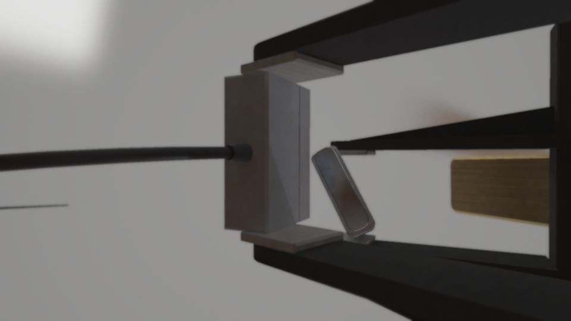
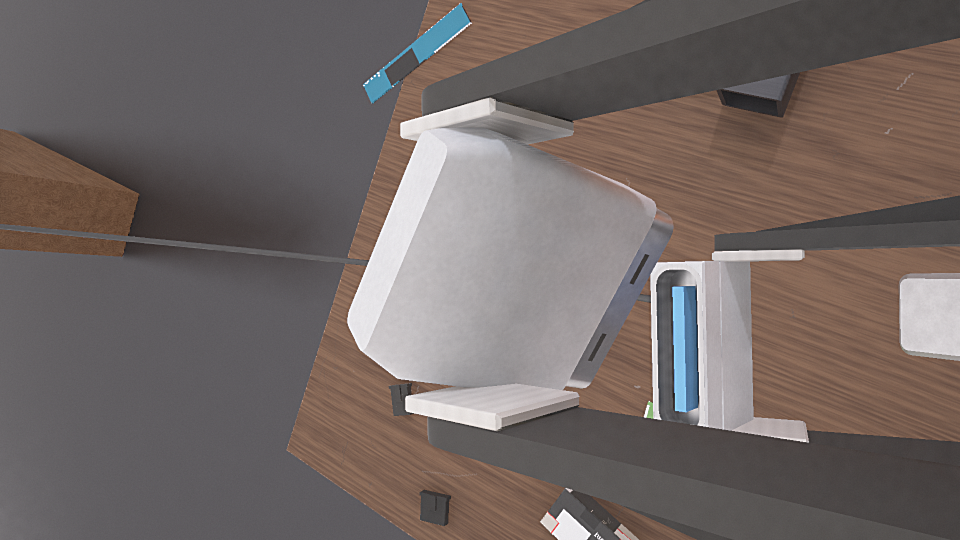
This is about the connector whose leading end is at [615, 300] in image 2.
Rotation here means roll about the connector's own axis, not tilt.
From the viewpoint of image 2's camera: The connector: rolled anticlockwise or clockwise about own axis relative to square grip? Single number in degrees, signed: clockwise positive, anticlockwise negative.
28
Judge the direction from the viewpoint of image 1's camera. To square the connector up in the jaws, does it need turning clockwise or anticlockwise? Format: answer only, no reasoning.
Clockwise
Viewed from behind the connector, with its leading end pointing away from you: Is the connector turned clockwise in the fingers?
Yes
